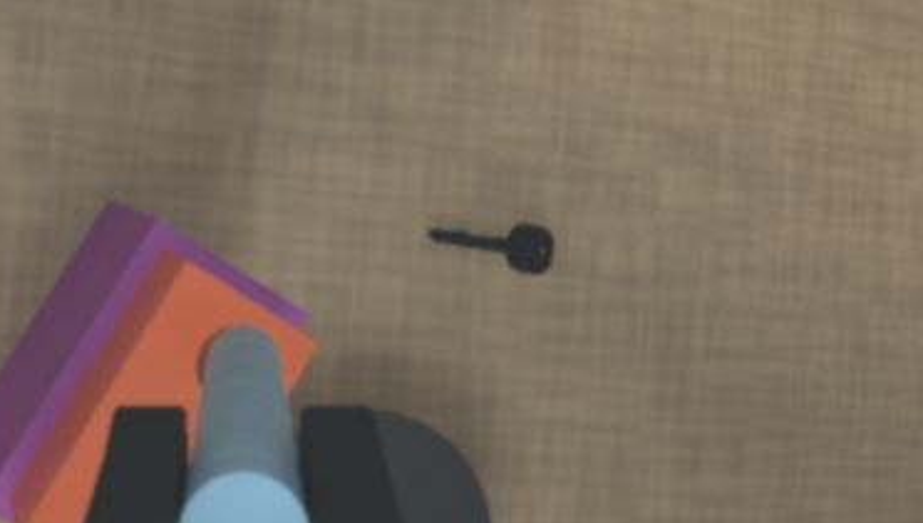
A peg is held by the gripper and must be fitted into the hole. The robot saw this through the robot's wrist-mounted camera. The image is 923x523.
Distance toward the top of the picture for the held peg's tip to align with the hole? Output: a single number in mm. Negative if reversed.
-4.9
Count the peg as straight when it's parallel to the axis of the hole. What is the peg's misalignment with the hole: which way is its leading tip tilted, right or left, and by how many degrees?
Right, 16 degrees
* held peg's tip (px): (243, 361)
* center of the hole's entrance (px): (234, 365)
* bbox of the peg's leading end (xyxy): [206, 324, 280, 398]
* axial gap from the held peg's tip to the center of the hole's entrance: 18.6 mm
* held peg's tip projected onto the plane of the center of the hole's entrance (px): (222, 345)
